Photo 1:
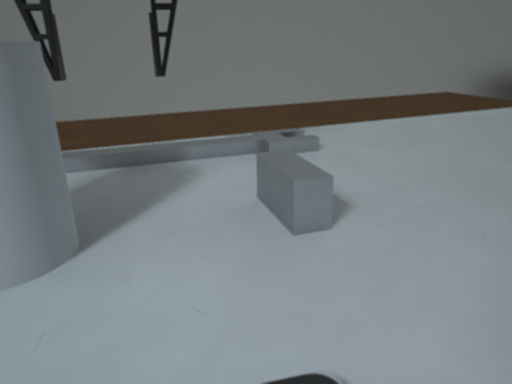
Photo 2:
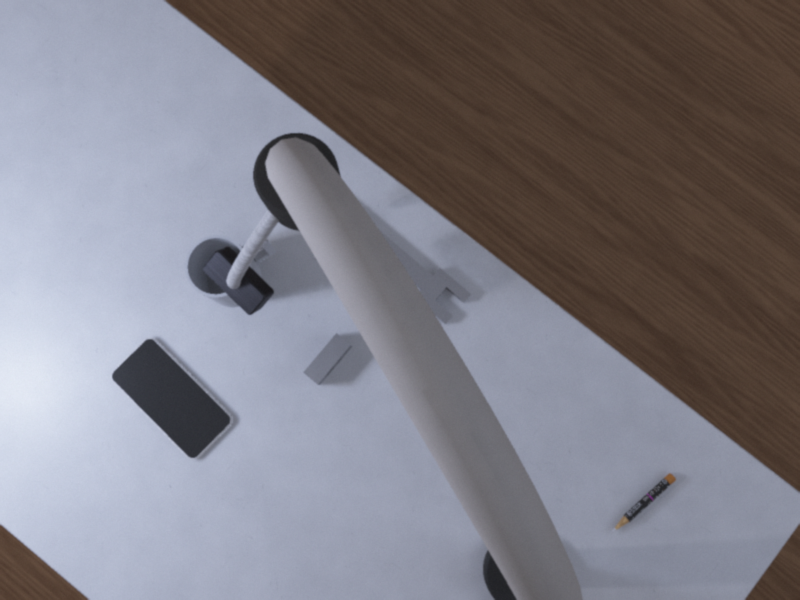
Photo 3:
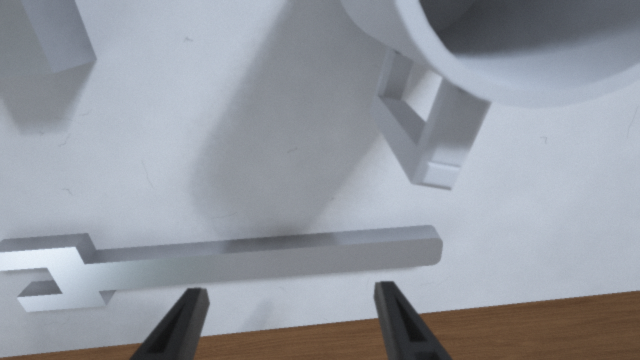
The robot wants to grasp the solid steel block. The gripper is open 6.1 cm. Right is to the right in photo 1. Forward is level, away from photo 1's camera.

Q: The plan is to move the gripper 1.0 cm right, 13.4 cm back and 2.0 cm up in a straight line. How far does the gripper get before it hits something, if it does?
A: About 4.6 cm
